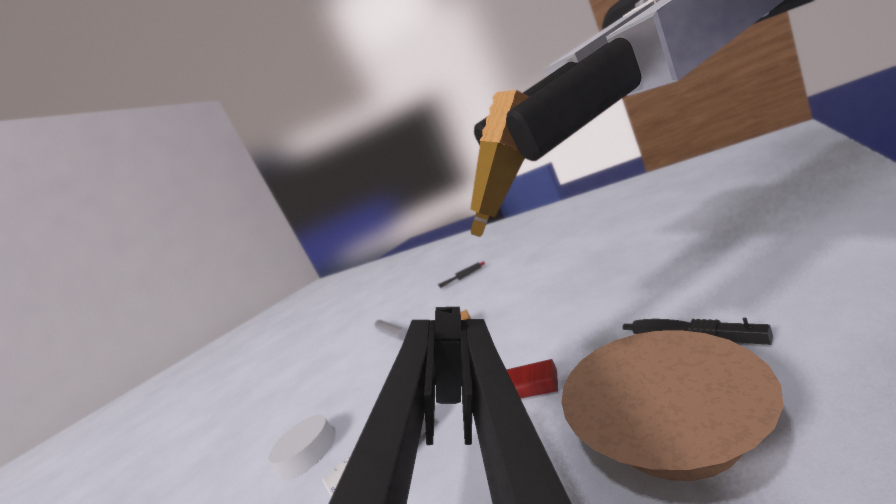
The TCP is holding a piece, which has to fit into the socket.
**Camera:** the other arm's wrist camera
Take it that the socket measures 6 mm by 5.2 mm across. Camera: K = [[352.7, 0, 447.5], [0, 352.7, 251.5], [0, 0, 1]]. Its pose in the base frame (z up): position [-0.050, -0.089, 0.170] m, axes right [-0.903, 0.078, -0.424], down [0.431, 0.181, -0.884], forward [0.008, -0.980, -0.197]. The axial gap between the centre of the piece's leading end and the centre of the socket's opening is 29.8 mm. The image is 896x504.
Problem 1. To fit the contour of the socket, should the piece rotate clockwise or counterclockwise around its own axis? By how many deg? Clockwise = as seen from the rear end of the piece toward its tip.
Can't tell exactly from this view: somewhere between 61° clockwise and 25° clockwise. I'd look again from closer, or from another side.
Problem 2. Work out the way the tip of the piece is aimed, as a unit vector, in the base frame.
[0.67, -0.03, -0.74]
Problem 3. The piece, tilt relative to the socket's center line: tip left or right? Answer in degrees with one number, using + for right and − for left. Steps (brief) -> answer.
Tip at [475, 235]
50 mm back along its center line: [517, 105]
If it were straight, that would be at [476, 99]
The difference has a component of 41.4 px right
At about 2.76 px/mm, that's 41.4 / 2.76 = 15.0 mm
Its rear end leans asin(15.0 / 50) = 17° that way, so its tip points left
Answer: -17
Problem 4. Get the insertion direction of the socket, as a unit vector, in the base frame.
[0.42, 0.00, -0.91]
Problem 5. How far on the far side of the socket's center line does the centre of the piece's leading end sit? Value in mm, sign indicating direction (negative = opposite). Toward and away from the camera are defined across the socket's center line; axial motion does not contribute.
2.6
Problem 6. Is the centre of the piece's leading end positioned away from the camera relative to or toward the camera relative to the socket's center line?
away
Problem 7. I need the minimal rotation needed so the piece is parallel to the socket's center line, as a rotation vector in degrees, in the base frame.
[2, 17, 1]
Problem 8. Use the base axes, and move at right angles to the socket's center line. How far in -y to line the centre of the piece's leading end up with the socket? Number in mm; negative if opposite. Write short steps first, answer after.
Move right ≈ -10.9 mm, along [-0.90, 0.11, -0.41]
Move away from the camera ≈ -2.6 mm, along [-0.10, -0.99, -0.05]
y: -10.9 × 0.11 + -2.6 × -0.99 = 1.4 mm
Answer: -1.4
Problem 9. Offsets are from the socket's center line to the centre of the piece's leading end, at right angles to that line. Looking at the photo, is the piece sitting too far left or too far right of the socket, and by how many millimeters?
Too far right, 10.9 mm
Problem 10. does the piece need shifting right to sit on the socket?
no
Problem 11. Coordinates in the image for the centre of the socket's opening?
[447, 310]
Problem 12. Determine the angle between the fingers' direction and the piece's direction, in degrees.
42°
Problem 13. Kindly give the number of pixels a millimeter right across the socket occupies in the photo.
2.5
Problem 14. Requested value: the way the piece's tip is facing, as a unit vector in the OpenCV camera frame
[-0.29, 0.94, 0.19]
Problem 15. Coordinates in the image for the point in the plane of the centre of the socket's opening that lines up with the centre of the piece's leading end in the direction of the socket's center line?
[474, 308]
